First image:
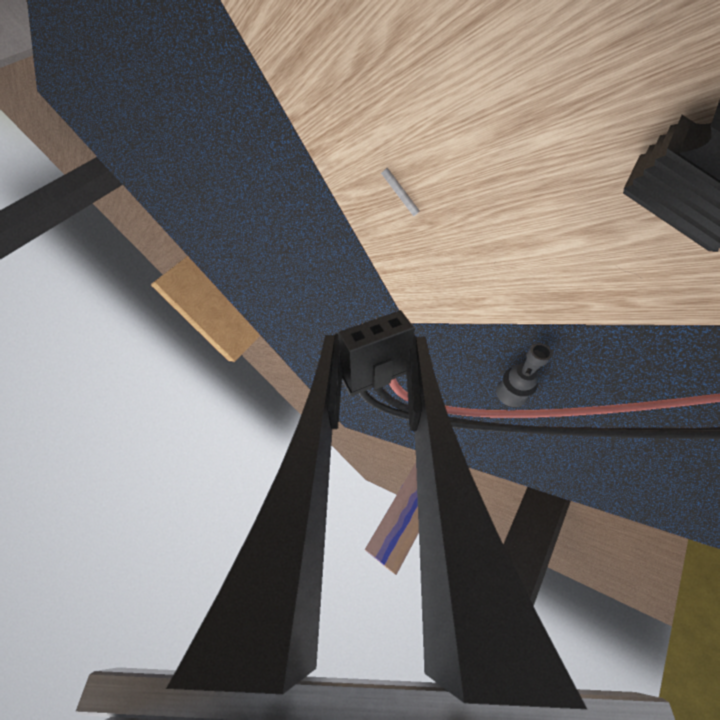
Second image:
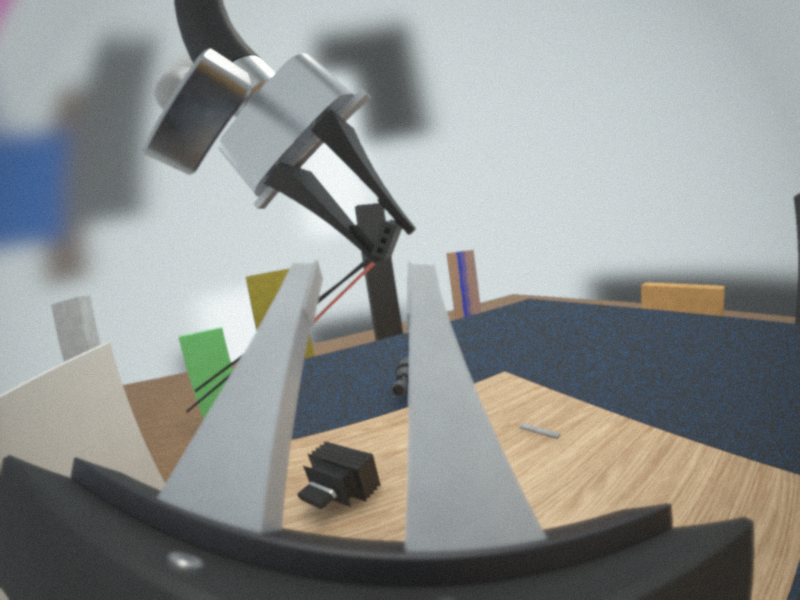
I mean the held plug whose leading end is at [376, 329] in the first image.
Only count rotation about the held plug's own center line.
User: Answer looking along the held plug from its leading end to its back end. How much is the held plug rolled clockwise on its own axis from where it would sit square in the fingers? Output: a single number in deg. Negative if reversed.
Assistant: -27
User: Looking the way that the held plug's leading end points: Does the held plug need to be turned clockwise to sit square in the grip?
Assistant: no
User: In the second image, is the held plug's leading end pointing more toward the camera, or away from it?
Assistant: toward
